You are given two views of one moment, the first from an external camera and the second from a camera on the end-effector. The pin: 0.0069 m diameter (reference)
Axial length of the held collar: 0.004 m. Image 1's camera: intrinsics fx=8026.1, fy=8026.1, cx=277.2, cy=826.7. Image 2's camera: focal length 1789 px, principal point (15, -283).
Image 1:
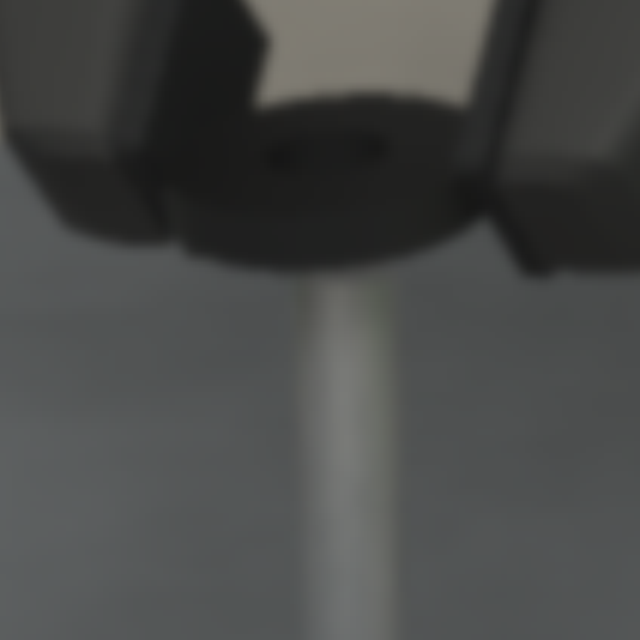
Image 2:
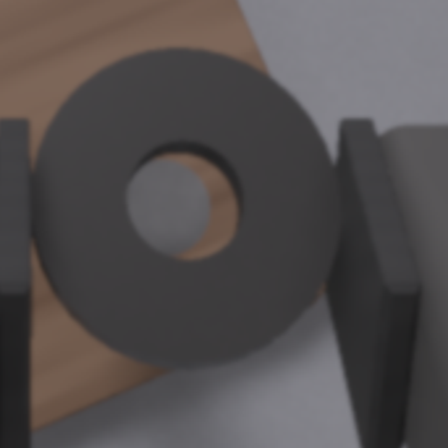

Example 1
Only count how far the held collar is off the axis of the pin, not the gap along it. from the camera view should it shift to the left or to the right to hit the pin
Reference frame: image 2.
to the left

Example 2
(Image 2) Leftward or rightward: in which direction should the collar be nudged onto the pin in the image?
Leftward

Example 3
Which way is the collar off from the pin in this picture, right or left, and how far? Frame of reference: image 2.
Right, 0.9 mm

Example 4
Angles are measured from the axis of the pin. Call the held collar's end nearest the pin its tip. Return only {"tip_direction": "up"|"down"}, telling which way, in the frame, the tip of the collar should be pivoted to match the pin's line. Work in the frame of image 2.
{"tip_direction": "up"}

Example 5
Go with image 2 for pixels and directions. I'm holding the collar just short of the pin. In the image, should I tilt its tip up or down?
Up
